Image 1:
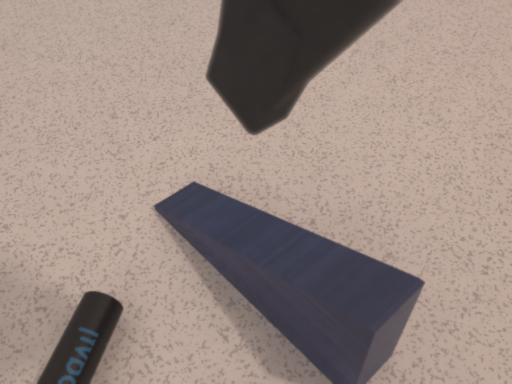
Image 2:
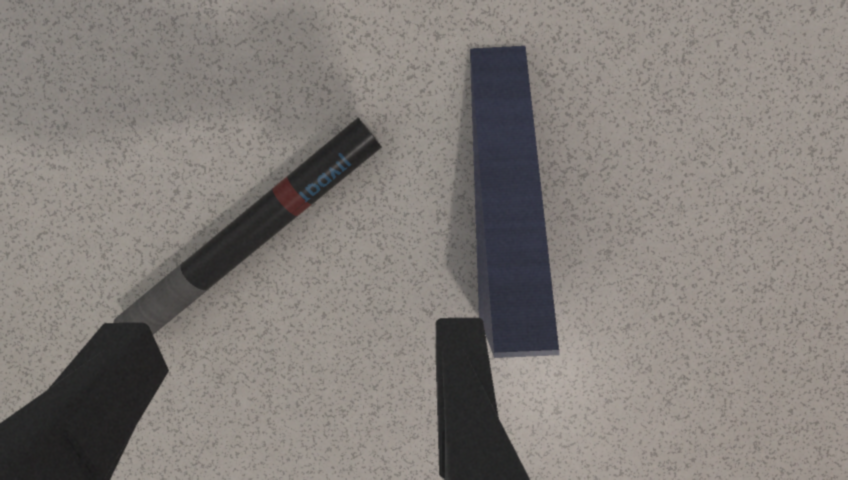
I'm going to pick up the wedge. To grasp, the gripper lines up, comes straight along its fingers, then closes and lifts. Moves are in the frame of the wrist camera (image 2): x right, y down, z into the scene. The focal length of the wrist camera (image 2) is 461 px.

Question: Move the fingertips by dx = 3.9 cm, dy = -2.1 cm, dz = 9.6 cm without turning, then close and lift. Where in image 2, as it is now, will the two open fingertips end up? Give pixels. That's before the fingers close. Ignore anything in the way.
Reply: (385, 242) and (523, 240)

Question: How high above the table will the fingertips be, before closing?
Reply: 1.9 cm

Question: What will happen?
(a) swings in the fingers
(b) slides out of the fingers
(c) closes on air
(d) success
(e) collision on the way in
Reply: e

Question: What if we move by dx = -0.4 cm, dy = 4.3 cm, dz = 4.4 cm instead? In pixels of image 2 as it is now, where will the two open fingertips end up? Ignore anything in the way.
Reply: (232, 454) and (420, 452)

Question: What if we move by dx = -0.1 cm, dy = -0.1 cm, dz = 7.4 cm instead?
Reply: (271, 297) and (426, 295)

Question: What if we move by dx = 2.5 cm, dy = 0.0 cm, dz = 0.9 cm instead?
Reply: (294, 338) and (546, 334)

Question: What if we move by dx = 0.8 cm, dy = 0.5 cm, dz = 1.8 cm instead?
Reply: (235, 348) and (465, 345)
